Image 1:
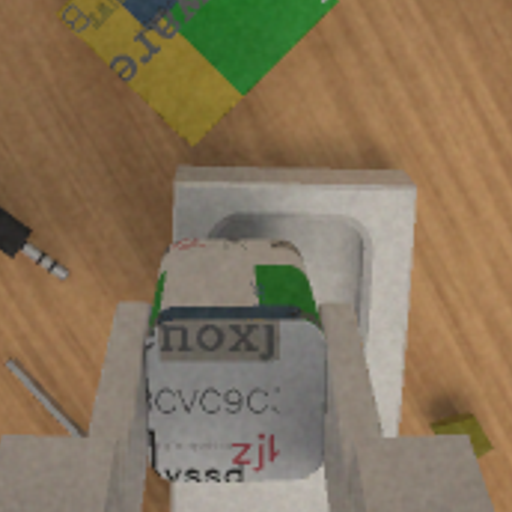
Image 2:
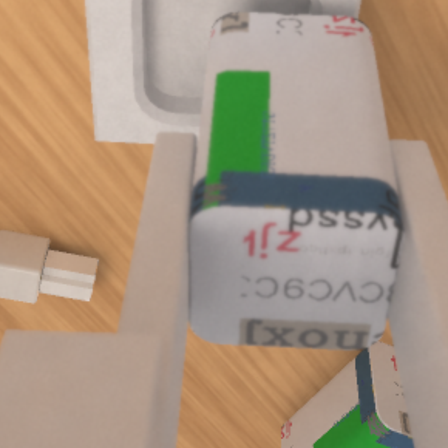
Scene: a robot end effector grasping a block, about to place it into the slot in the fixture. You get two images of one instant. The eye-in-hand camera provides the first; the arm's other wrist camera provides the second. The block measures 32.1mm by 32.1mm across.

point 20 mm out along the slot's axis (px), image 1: (292, 322)
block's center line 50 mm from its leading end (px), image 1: (235, 393)
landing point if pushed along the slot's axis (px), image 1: (231, 294)
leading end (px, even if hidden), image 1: (231, 306)
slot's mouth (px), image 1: (287, 294)
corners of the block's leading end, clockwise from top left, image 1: (162, 241), (300, 240), (298, 368), (165, 369)
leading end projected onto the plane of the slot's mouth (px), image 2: (286, 57)
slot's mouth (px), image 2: (224, 55)
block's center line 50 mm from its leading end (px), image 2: (290, 260)
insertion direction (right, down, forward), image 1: [0.00, -0.15, 0.99]
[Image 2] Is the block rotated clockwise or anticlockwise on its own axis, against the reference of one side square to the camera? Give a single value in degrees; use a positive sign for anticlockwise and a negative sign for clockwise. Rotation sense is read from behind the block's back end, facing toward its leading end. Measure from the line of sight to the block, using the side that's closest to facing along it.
-5
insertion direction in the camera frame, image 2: [0.02, -0.62, 0.78]
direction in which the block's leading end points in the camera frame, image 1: [-0.02, -0.15, 0.99]
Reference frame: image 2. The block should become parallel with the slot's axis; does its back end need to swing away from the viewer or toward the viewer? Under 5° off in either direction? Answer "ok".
ok
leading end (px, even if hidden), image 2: (287, 80)
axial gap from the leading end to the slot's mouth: 8.7 mm
